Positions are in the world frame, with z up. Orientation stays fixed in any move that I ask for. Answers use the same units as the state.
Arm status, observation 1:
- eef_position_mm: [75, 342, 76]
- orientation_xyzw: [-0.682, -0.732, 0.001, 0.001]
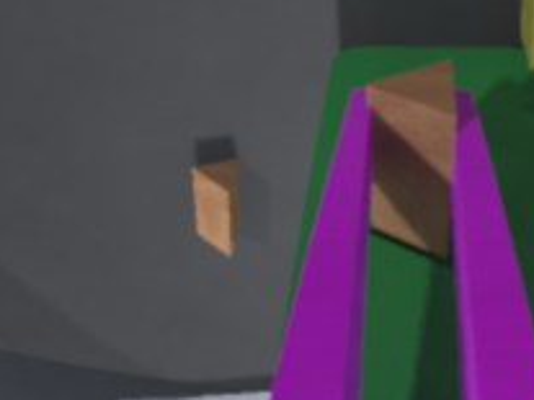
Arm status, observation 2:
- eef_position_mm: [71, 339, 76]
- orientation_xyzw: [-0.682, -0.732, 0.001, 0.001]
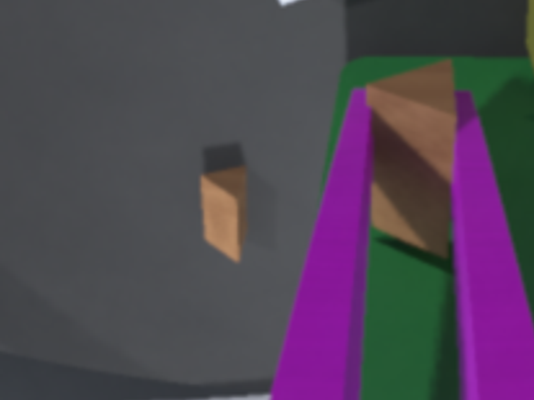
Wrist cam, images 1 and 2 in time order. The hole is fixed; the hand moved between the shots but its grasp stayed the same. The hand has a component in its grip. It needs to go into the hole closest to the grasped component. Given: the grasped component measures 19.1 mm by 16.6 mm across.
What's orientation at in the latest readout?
[-0.682, -0.732, 0.001, 0.001]
